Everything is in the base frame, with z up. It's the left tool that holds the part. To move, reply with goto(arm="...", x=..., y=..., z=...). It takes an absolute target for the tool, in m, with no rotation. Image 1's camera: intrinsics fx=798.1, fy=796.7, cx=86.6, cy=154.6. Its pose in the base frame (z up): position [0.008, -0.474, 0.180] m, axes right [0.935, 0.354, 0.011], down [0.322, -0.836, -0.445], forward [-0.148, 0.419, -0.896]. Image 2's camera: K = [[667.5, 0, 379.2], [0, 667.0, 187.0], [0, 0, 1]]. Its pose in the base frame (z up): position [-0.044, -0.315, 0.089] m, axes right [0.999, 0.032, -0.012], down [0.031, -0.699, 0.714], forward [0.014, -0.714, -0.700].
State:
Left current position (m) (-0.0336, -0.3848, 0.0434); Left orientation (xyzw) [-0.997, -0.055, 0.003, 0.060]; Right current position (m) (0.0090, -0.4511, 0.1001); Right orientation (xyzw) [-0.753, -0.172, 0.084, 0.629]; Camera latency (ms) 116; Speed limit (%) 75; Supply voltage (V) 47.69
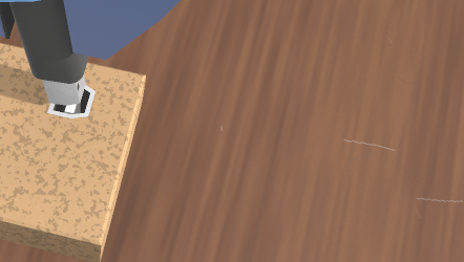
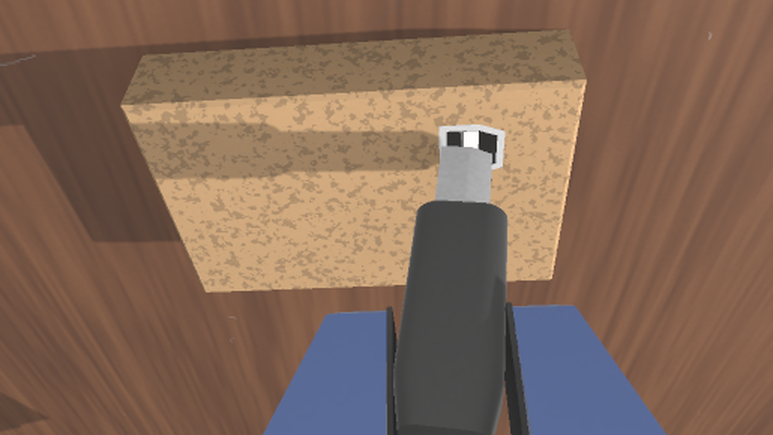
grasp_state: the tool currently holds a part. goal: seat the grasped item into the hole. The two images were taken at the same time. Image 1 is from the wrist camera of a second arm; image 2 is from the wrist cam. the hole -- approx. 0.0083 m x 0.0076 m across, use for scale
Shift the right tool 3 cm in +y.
goto(arm="right", x=0.0090, y=-0.4211, z=0.1001)
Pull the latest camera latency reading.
116 ms
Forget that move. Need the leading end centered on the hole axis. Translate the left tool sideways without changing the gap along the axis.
goto(arm="left", x=-0.0326, y=-0.3847, z=0.0434)
